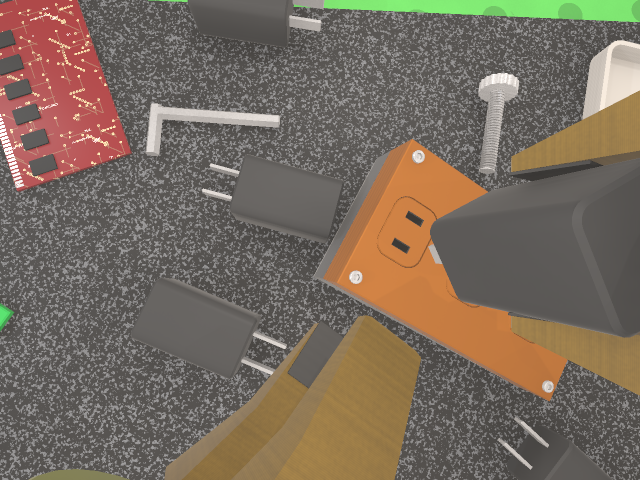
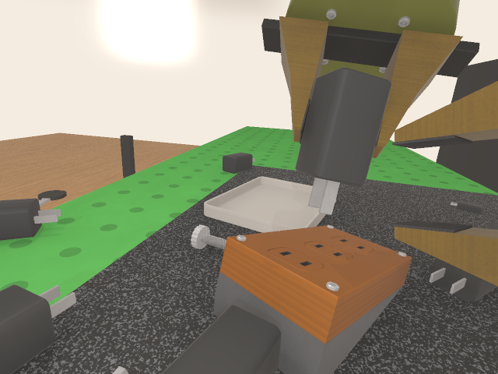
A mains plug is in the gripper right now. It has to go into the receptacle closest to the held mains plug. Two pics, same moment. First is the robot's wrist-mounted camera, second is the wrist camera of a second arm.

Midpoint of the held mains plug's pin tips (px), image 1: (448, 245)
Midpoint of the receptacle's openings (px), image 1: (407, 232)
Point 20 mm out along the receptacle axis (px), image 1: (434, 230)
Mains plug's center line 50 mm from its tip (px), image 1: (583, 244)
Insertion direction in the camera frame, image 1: [-0.26, 0.00, 0.97]
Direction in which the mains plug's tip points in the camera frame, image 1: [-0.25, 0.00, 0.97]
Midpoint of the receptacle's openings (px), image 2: (295, 258)
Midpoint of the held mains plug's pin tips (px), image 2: (319, 210)
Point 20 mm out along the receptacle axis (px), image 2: (304, 221)
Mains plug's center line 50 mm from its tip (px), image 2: (344, 109)
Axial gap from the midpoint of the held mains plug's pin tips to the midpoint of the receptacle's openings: 27 mm
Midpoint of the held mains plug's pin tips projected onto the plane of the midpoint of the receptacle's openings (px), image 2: (306, 261)
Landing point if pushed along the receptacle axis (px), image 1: (409, 245)

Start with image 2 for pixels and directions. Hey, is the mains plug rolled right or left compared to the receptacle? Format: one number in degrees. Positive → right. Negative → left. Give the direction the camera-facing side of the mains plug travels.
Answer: -35

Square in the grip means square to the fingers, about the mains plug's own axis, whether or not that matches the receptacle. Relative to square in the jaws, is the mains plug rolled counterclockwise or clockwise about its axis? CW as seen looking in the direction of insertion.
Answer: Counterclockwise

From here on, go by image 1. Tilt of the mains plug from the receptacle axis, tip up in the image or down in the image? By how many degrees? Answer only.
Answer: 0°
